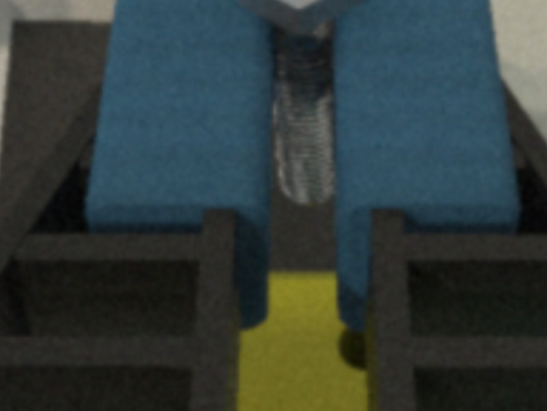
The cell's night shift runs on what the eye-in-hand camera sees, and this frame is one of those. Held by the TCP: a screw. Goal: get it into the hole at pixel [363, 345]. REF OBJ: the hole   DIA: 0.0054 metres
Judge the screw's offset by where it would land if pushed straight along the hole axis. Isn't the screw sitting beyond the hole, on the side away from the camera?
Yes
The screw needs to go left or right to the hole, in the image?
Right
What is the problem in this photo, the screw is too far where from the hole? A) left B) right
A
